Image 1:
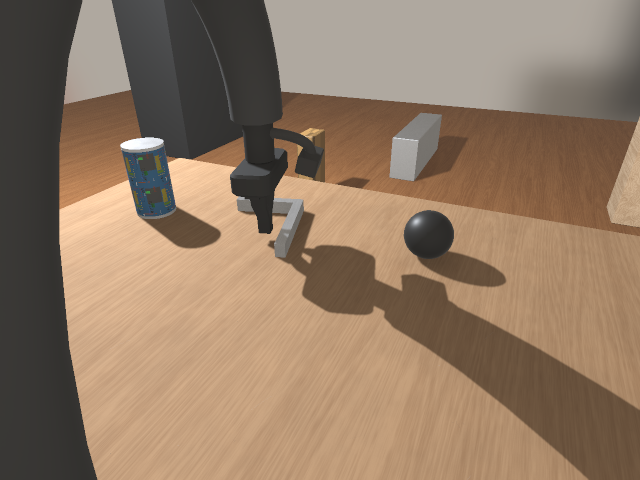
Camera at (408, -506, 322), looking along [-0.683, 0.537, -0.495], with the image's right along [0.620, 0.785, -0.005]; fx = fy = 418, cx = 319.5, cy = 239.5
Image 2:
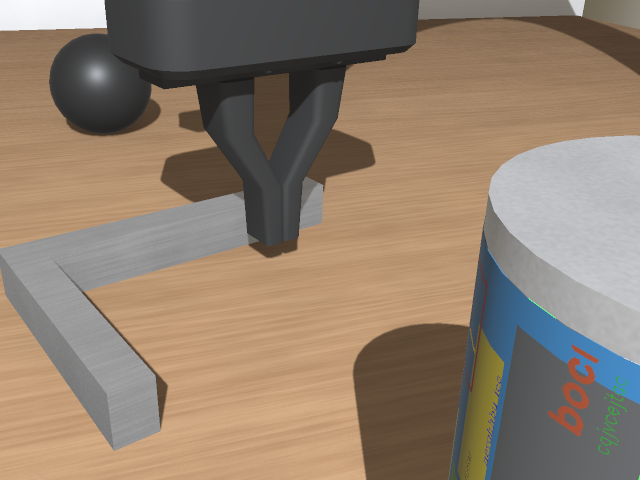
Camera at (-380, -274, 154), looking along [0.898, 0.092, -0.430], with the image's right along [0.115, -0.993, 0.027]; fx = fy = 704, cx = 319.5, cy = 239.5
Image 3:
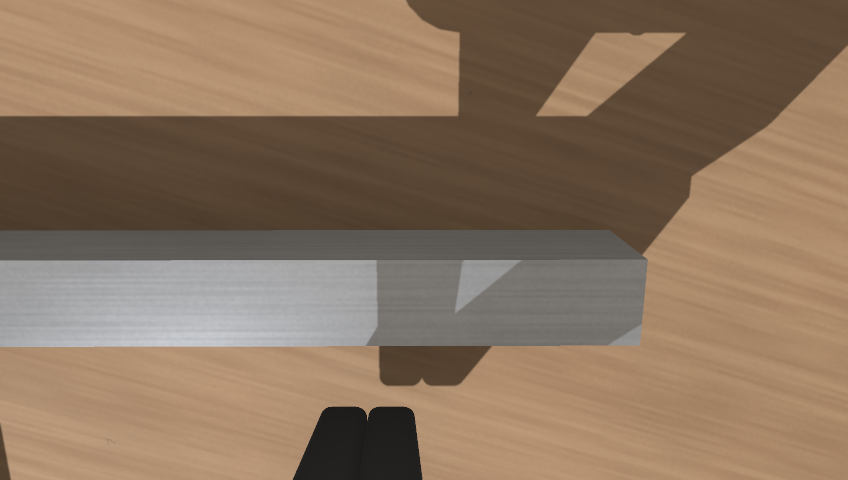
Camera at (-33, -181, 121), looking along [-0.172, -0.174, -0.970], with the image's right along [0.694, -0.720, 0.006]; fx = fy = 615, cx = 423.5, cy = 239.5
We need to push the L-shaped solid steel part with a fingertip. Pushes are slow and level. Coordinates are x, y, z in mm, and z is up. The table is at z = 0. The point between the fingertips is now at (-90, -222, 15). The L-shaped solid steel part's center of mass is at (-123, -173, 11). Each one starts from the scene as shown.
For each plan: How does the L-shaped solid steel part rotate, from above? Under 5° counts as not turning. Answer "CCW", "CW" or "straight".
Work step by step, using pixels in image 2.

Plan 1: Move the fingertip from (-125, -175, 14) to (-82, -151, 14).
Center of mass: (146, 268)
Path: (149, 264) to (129, 219)
Looking along the push, its line passes 1 mm right of the center of mass.
That leaves almost no lever to turn it.
Answer: straight

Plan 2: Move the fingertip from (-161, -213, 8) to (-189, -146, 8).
Center of mass: (146, 268)
Path: (217, 328) to (9, 355)
Looking along the push, its line passes 50 mm left of the center of mass.
Pushing on the left turns it clockwise.
Answer: CW

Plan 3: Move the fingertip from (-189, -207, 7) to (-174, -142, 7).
Center of mass: (146, 268)
Path: (180, 375) to (19, 335)
Looking along the push, its line passes 57 mm left of the center of mass.
Pushing on the left turns it clockwise.
Answer: CW

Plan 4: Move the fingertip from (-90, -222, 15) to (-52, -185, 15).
Center of mass: (146, 268)
Path: (272, 234) to (215, 198)
Looking along the push, its line passes 58 mm right of the center of mass.
Pushing on the right turns it counterclockwise.
Answer: CCW

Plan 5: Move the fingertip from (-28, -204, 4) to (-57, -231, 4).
Center of mass: (146, 268)
Path: (259, 203) to (302, 228)
Looking along the push, its line passes 88 mm left of the center of mass.
Pushing on the left turns it clockwise.
Answer: CW
